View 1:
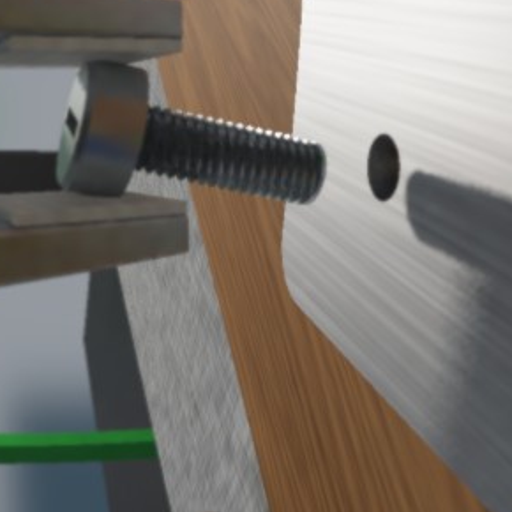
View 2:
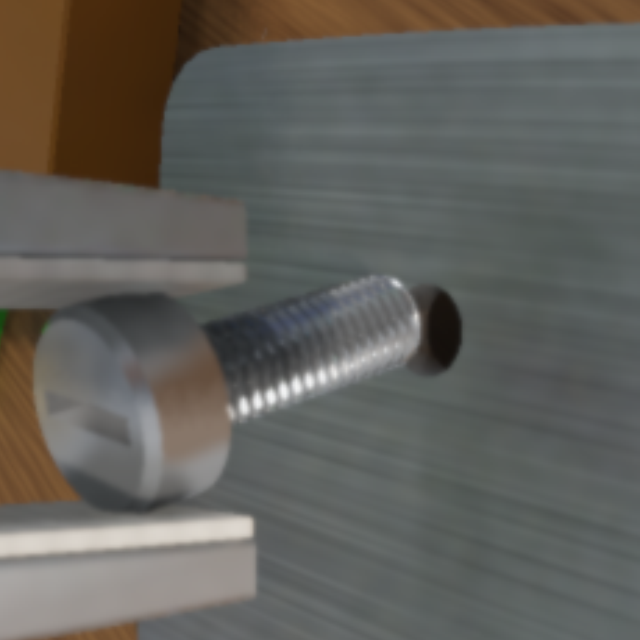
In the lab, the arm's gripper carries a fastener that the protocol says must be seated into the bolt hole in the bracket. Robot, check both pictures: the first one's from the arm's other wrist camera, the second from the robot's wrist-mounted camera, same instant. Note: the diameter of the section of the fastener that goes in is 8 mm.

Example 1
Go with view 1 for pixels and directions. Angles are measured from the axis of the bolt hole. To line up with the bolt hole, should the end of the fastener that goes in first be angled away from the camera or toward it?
toward
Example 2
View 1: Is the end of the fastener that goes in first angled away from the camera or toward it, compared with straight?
away
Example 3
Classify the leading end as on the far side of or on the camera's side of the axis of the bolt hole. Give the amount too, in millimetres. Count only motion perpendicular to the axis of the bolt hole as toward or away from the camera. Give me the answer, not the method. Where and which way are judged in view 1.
2.9 mm to the far side
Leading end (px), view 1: [312, 174]
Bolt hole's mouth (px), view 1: [383, 167]
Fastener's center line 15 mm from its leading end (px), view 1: [197, 149]
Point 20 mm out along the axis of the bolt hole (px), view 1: [228, 167]
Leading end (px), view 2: [387, 319]
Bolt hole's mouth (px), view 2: [426, 330]
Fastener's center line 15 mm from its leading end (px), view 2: [251, 363]
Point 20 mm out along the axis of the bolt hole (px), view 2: [259, 338]
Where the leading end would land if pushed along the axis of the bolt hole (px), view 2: [450, 317]
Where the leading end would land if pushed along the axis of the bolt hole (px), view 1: [371, 173]
